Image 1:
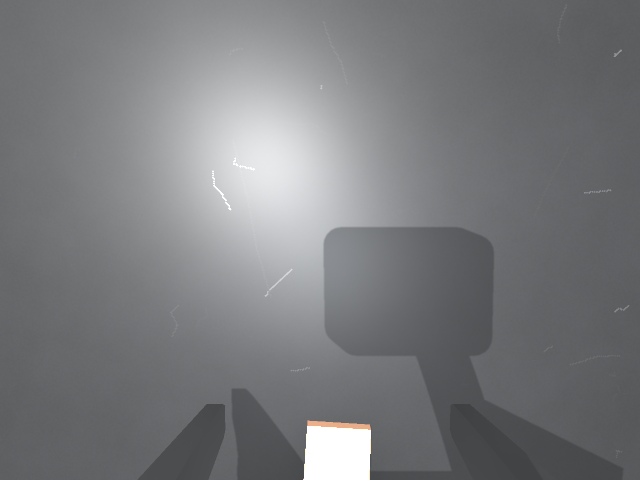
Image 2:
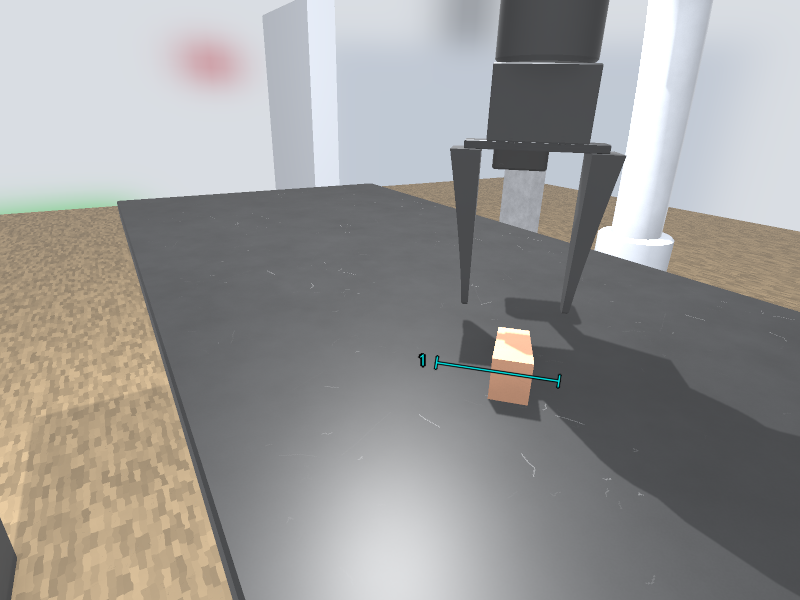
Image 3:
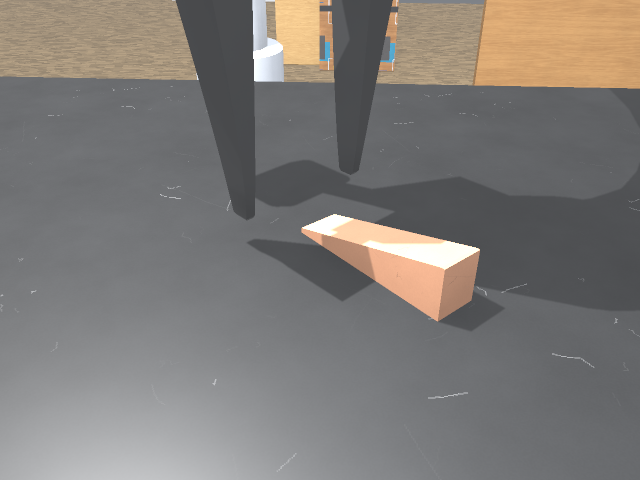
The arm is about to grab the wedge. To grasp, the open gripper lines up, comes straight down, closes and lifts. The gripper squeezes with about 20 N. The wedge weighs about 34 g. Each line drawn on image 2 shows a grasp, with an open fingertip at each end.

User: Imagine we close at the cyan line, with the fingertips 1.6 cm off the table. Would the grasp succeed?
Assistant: Yes.
